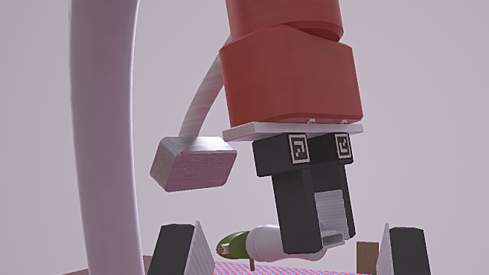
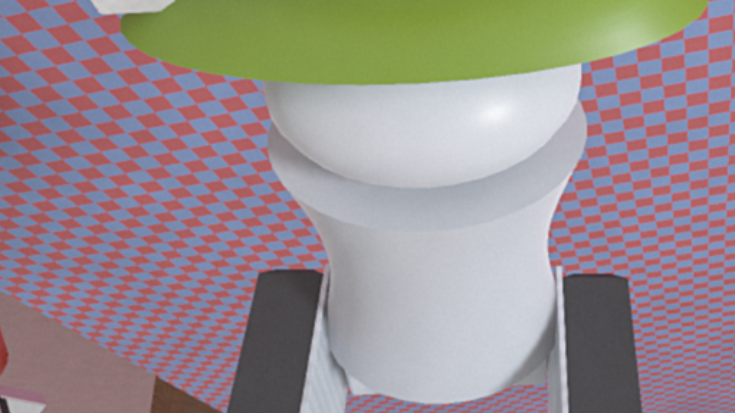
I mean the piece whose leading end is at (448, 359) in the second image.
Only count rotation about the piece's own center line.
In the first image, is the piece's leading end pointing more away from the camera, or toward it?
toward
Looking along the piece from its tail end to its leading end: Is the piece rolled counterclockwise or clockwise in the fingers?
counterclockwise
